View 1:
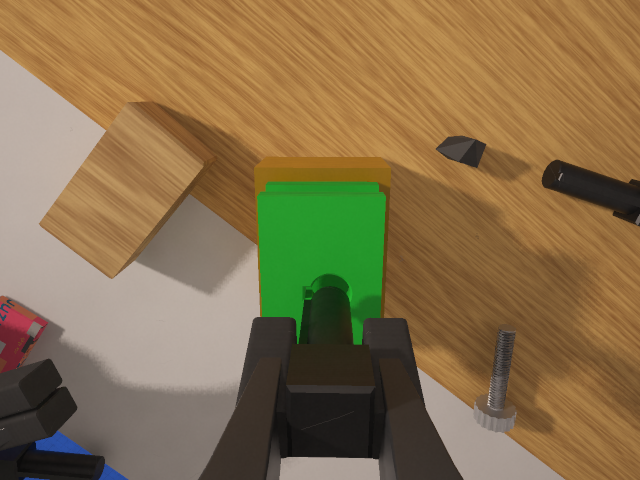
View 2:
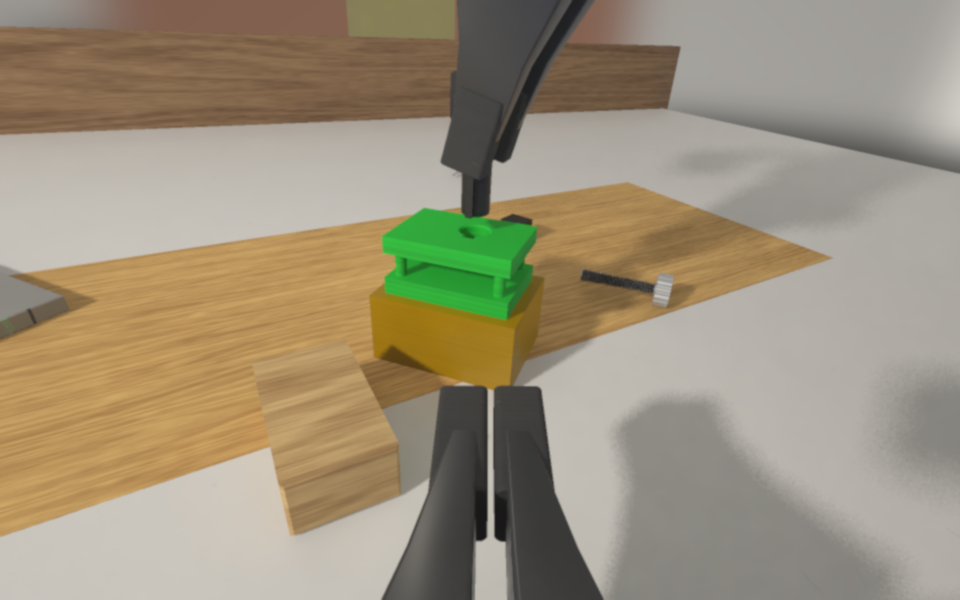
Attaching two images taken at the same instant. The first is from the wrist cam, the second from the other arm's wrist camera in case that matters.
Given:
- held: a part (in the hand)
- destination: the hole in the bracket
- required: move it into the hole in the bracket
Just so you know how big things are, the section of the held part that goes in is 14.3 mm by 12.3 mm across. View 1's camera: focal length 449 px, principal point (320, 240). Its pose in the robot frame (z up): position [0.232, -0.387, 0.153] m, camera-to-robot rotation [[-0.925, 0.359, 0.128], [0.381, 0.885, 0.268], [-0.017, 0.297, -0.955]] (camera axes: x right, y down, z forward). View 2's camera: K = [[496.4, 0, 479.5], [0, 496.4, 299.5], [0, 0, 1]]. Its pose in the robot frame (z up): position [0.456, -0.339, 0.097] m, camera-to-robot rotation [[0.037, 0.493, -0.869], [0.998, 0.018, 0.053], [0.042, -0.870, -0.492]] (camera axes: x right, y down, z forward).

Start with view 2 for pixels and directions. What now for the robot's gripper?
It's lined up and straight, so guide it straight in.

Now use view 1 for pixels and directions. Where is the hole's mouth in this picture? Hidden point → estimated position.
(330, 293)

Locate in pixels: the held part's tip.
(330, 303)

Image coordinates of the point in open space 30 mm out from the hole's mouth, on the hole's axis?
(331, 339)

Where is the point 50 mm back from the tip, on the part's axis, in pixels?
(330, 409)

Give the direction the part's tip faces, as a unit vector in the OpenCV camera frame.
[0.02, -0.30, 0.95]

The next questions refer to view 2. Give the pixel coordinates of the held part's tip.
(475, 212)

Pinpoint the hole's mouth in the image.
(475, 230)

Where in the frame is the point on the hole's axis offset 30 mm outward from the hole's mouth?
(477, 160)

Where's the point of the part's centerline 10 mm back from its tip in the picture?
(476, 189)

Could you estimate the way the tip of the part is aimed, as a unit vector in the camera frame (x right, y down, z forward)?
[-0.04, 0.87, 0.50]

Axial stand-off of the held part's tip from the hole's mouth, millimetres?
8.1 mm

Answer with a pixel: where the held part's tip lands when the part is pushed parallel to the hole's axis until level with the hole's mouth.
(474, 230)

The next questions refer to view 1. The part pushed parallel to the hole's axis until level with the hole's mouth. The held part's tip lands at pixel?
(330, 293)

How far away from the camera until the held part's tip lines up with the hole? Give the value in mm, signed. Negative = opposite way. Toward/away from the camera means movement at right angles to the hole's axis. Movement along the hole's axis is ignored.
0.2
